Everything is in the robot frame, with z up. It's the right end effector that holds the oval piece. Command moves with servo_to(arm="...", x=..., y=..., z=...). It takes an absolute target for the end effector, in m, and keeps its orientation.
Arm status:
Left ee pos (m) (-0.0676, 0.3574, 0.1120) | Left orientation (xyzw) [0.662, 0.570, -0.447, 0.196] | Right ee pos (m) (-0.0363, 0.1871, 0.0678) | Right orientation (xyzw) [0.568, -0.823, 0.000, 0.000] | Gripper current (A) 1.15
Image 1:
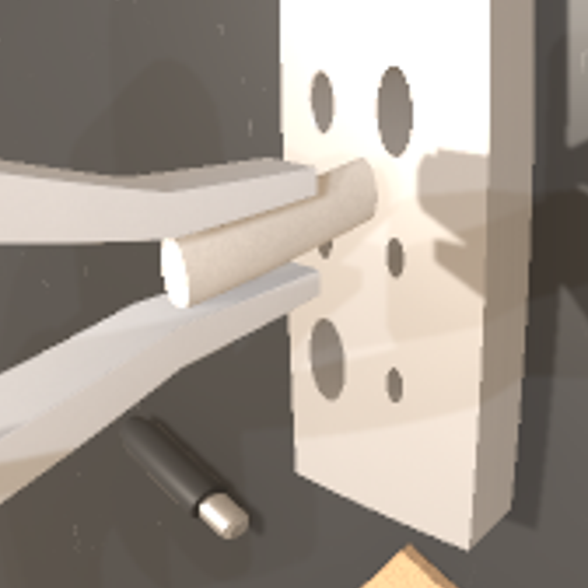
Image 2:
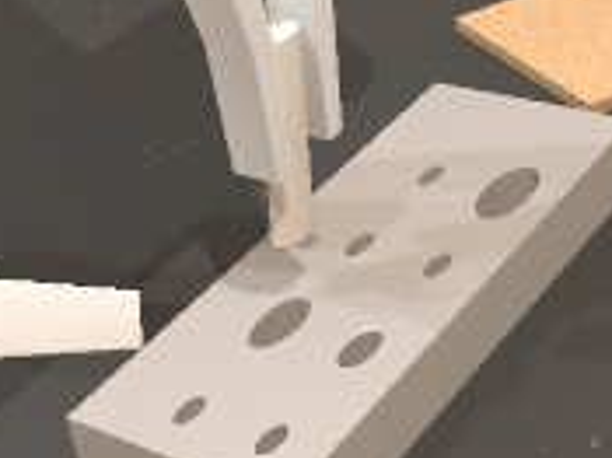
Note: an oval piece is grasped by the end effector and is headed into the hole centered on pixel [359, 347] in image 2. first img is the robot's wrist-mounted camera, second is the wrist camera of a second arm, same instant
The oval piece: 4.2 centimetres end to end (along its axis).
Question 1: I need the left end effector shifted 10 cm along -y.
servo_to(arm="left", x=-0.0676, y=0.2574, z=0.1120)
